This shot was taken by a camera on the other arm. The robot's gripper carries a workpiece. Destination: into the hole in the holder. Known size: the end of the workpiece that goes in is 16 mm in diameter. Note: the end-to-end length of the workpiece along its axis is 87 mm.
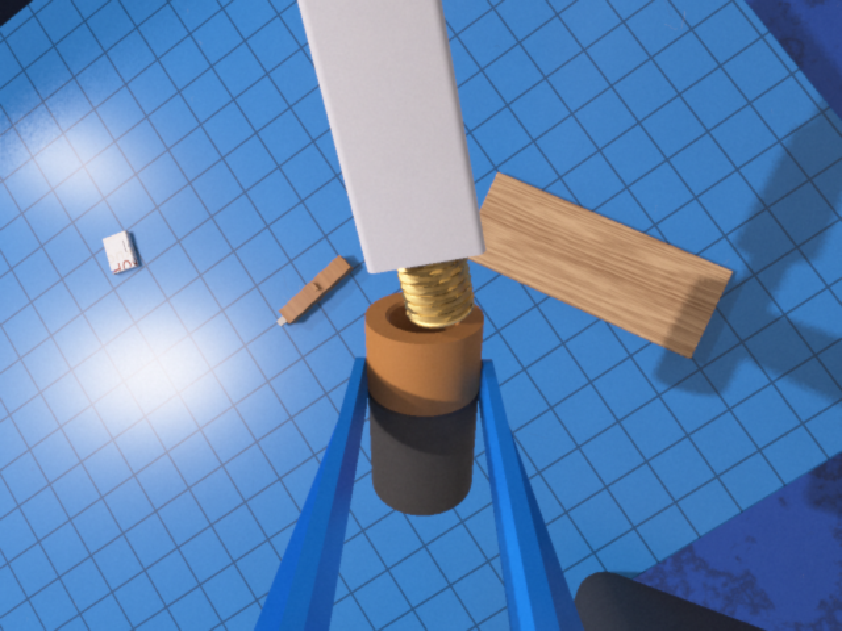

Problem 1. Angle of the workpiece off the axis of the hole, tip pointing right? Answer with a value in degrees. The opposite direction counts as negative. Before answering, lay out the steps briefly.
Tip at [441, 308]
50 mm back along its center line: [391, 76]
If it were straight, that would be at [449, 66]
The difference has a component of 56.6 px left
At about 5.56 px/mm, that's 56.6 / 5.56 = 10.2 mm
Its back end leans asin(10.2 / 50) = 12° that way, so its tip points right
Answer: +12
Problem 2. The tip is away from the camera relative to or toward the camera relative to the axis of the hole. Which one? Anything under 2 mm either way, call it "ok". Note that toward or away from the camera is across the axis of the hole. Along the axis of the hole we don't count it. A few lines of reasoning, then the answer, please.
Tip at [441, 308], hole at [424, 314]
Gap along the axis ≈ 4.3 mm
Pushed straight in, it lands at [440, 325]
Its miss has a component of 10.3 px toward the camera
Scale that way ≈ 1.94 px/mm
Offset = 10.3 / 1.94 = 5.3 mm
Answer: Toward
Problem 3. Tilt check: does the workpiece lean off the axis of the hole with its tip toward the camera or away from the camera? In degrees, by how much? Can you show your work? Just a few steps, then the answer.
If it were straight, the workpiece would be seen about 64° from end-on
It's seen about 56° from end-on
Its back end leans 64 - 56 = 8° toward the camera, so its tip points away from the camera
Answer: Away, 8°
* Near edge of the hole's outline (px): [423, 331]
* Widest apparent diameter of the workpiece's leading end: 63 px
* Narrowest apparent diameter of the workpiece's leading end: 35 px
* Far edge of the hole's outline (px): [425, 299]
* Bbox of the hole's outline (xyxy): [389, 299, 459, 331]
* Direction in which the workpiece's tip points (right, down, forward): [0.20, 0.80, 0.56]
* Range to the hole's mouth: 12.5 cm
